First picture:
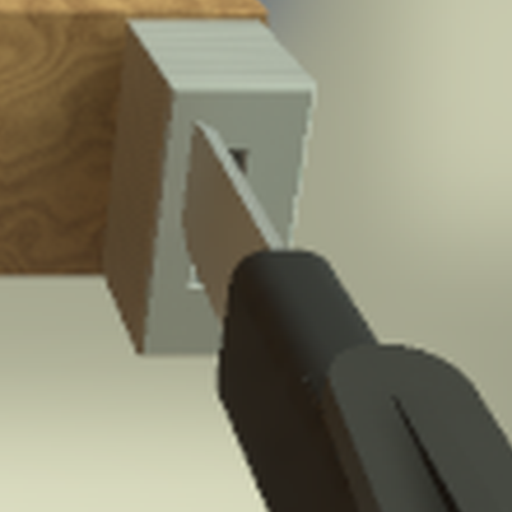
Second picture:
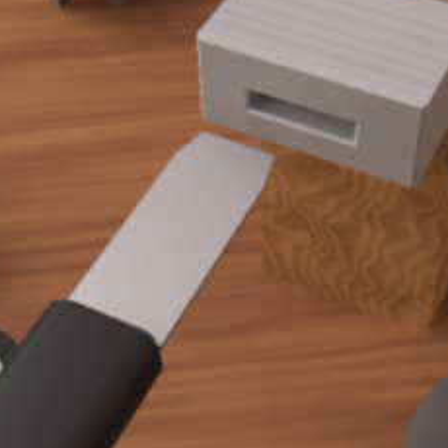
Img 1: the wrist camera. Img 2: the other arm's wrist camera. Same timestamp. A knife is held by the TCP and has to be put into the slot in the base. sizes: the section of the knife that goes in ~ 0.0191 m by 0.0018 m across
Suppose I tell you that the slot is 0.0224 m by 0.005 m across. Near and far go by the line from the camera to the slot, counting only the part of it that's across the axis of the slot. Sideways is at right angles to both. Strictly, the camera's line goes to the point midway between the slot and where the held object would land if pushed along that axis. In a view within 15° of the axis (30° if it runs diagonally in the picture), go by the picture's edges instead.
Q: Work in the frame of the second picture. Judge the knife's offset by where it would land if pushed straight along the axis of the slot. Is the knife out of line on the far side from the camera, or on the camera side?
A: On the far side from the camera, 11 mm.

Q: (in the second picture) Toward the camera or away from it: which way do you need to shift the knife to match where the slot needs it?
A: Toward

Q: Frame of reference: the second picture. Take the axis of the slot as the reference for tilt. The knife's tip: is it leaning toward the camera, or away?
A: toward

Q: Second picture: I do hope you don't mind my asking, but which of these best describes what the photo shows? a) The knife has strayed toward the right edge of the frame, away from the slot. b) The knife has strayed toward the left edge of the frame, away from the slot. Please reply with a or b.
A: b

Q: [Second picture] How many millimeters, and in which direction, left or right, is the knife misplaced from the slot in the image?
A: 7 mm, left
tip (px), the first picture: (190, 171)
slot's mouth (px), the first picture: (218, 220)
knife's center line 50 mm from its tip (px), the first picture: (274, 334)
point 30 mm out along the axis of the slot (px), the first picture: (275, 314)
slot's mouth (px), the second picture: (300, 117)
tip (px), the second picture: (238, 145)
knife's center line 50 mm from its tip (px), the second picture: (103, 339)
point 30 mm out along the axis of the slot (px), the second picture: (229, 222)
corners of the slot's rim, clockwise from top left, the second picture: (247, 91), (354, 125), (353, 144), (248, 110)
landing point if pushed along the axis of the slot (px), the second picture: (251, 127)
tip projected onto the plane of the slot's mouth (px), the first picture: (181, 156)

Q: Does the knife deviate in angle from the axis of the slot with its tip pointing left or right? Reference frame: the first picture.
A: right
